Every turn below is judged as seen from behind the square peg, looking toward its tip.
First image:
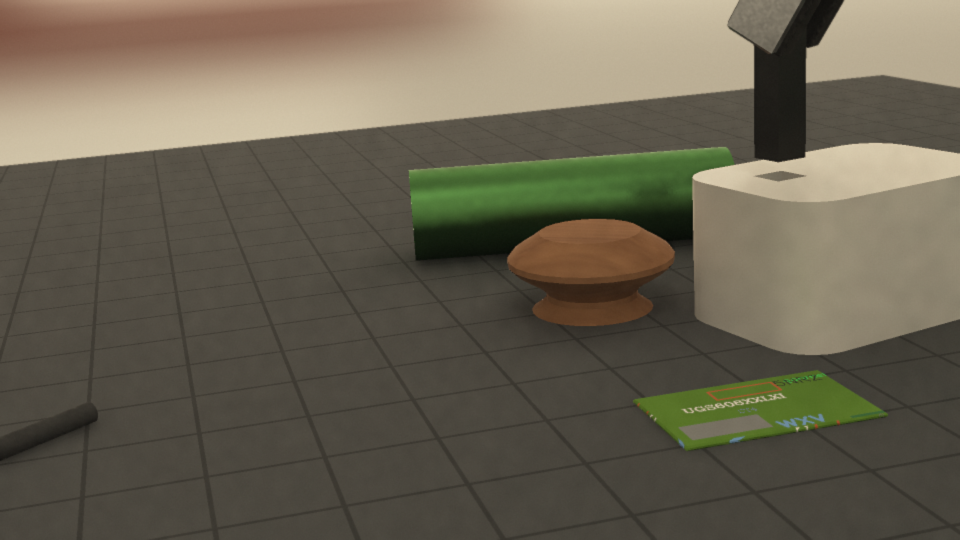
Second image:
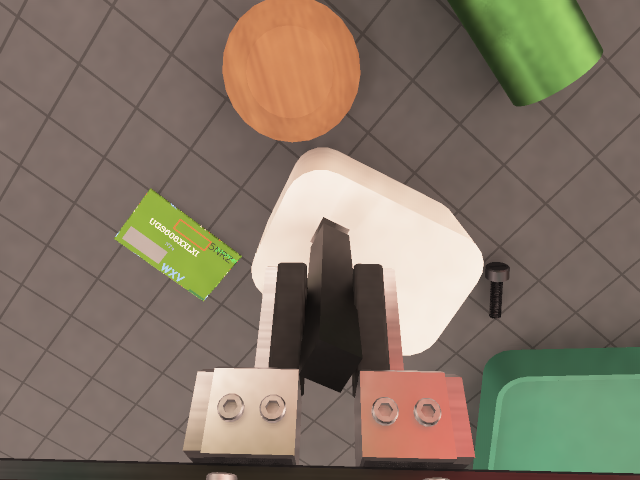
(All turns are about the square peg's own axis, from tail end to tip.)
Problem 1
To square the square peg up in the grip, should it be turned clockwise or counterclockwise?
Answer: counterclockwise
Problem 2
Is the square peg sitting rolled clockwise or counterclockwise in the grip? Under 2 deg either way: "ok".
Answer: clockwise
